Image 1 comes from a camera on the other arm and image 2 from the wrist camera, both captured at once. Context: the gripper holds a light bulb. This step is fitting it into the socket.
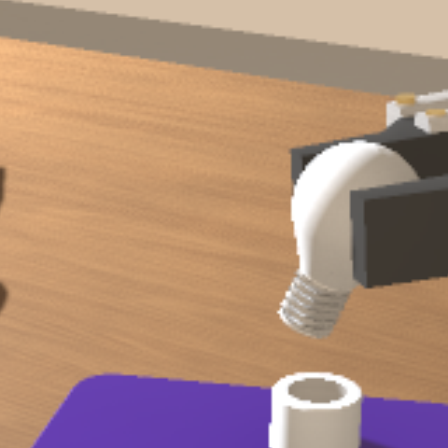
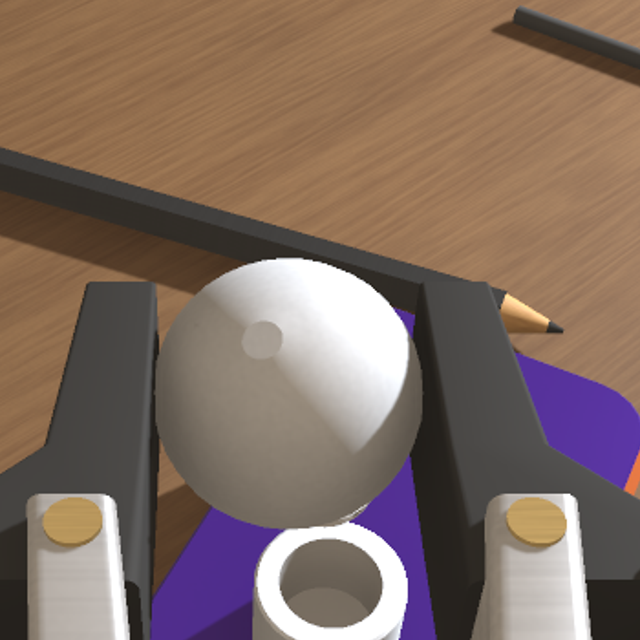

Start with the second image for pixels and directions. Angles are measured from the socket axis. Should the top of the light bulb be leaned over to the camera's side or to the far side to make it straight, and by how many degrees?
To the far side, 19 degrees.
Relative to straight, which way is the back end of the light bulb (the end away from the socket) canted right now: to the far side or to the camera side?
Camera side
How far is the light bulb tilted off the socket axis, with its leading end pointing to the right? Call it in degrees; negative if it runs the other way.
10
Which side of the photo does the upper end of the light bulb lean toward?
The left.
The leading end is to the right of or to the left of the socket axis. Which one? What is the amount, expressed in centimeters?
Left, 0.2 cm
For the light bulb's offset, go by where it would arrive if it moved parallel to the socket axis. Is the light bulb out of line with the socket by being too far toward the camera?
No
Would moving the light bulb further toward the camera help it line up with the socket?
Yes
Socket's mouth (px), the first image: (317,390)
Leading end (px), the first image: (304,322)
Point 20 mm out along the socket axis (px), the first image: (321,301)
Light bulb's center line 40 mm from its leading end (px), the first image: (385,151)
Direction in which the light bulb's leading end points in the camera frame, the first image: [-0.37, 0.81, 0.45]
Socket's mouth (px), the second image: (330,582)
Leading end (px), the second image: (327,479)
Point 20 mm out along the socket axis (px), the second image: (342,488)
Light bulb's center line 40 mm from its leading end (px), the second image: (262,340)
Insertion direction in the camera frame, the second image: [0.00, 0.64, 0.77]
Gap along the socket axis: 1.6 cm
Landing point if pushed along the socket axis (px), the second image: (319,554)
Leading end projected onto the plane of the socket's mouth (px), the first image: (301,394)
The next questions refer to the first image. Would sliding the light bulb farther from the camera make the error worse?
No
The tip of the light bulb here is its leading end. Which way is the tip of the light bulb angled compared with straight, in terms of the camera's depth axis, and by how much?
Away from the camera, 5°
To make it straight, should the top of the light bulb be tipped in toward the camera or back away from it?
It should be tipped 5 degrees back away from the camera.
